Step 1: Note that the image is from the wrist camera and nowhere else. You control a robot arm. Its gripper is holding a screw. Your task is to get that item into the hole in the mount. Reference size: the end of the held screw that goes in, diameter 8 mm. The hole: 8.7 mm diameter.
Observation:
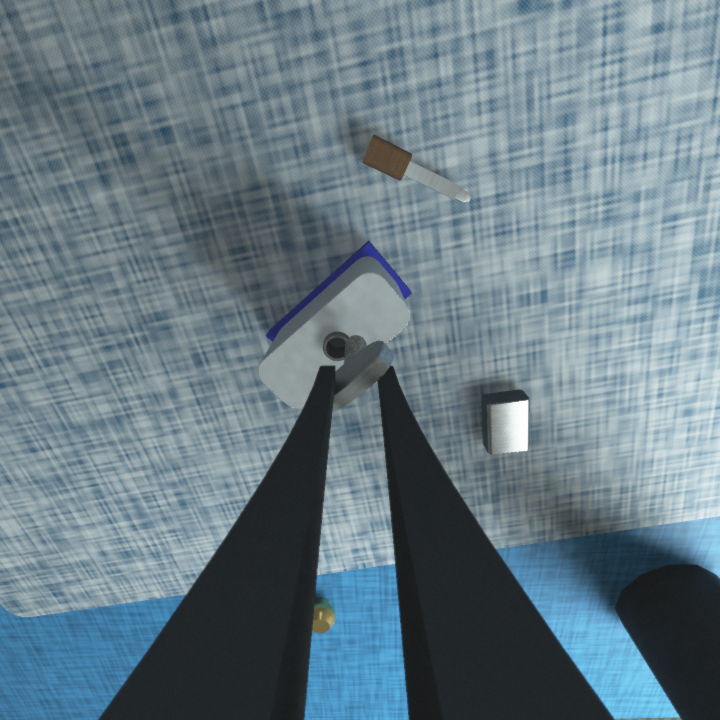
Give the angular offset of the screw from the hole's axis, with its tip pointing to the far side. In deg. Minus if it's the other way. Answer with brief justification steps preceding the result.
If it were straight, the screw would be seen about 20° from end-on
It's seen about 20° from end-on
Its back end leans 20 - 20 = 0°
Final answer: 0

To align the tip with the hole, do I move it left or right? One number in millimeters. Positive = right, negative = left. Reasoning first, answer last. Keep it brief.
Tip at (355, 344), hole at (337, 348)
Gap along the axis ≈ 5.2 mm
Pushed straight in, it lands at (355, 340)
Its miss has a component of 18.0 px right
Scale that way ≈ 2.63 px/mm
Offset = 18.0 / 2.63 = 6.8 mm
Final answer: -6.8

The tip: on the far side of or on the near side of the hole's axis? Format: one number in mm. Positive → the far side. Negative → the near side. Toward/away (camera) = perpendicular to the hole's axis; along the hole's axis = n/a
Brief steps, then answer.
Tip at (355, 344), hole at (337, 348)
Gap along the axis ≈ 5.2 mm
Pushed straight in, it lands at (355, 340)
Its miss has a component of 9.7 px to the near side
Scale that way ≈ 2.46 px/mm
Offset = 9.7 / 2.46 = 3.9 mm
Final answer: -3.9

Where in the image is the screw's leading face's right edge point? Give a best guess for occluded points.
(366, 345)

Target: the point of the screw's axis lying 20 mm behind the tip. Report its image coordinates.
(355, 366)

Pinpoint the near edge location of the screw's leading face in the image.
(356, 334)

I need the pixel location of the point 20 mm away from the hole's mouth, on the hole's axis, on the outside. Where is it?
(334, 369)

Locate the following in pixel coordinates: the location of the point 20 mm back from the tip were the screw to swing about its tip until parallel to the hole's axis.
(355, 366)

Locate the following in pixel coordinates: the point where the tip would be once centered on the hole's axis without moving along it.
(336, 353)

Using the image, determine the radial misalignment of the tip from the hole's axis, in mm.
7.9
